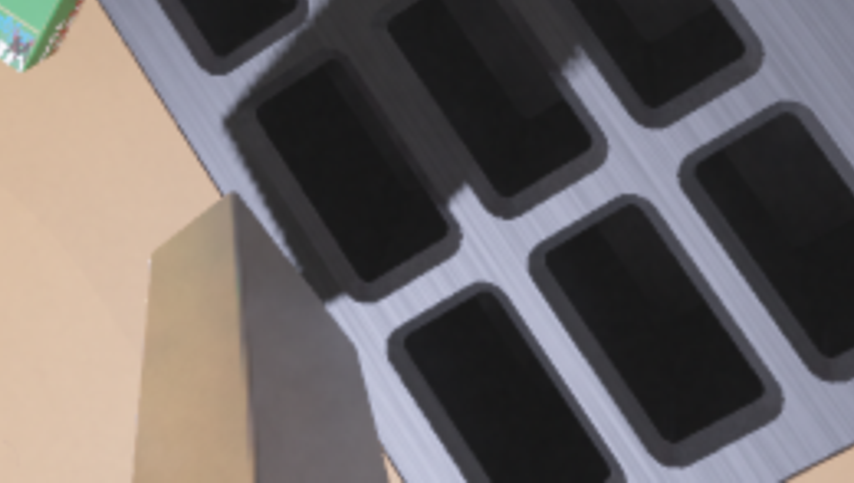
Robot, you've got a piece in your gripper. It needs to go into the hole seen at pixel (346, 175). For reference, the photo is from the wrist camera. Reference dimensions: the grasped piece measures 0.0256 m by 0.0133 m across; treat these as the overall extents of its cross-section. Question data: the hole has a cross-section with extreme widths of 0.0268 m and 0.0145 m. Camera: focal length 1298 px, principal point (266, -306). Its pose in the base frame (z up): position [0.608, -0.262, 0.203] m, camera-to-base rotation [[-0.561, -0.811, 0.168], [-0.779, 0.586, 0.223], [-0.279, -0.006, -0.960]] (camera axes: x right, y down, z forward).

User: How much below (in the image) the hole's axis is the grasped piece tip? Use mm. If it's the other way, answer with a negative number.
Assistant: +11.9

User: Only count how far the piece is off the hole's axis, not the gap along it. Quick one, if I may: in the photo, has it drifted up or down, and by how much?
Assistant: Down, 11.9 mm

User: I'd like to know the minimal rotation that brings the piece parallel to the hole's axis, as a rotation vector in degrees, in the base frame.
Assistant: [-16, 11, 0]

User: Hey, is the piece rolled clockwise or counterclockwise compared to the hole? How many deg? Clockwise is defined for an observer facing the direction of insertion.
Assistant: 2° counterclockwise

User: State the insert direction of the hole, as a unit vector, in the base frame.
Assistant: [0.00, 0.00, -1.00]

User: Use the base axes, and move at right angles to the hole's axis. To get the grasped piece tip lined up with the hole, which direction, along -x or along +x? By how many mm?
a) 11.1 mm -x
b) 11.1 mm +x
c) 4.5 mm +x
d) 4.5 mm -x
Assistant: c

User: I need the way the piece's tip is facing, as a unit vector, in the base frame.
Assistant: [0.18, 0.27, -0.94]

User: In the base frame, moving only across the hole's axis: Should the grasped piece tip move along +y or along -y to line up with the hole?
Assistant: -y
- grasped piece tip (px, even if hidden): (253, 301)
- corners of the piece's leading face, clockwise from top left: (157, 254), (232, 195), (350, 348), (275, 407)
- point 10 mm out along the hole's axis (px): (329, 204)
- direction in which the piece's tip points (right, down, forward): [-0.05, 0.02, 1.00]
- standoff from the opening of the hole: 12.8 mm
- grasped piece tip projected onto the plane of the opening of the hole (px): (281, 258)
